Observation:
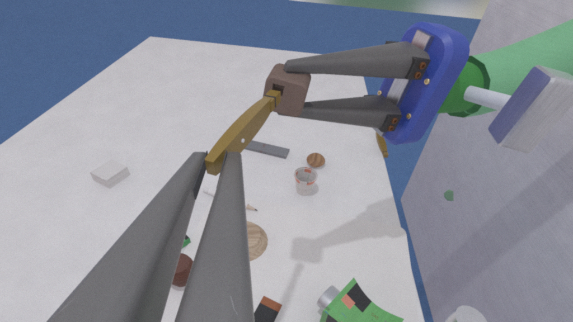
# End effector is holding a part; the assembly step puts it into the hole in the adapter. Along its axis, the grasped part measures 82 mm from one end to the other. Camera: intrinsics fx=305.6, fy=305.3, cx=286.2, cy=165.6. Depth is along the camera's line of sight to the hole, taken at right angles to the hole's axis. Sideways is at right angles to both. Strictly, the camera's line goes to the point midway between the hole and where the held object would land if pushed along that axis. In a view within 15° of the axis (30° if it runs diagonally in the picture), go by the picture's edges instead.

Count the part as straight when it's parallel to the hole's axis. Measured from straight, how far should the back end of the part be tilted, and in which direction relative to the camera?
8.0°, toward the camera
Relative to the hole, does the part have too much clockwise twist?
No.
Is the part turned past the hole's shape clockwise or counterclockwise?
counterclockwise
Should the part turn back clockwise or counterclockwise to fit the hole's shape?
clockwise
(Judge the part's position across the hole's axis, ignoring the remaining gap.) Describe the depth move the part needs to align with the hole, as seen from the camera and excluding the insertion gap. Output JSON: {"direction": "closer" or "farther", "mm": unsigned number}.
{"direction": "closer", "mm": 1.3}
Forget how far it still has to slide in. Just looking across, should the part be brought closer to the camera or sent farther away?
closer
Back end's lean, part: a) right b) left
b
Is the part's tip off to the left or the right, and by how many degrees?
The right, 9.8°
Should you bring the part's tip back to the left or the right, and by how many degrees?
The left, 9.8°
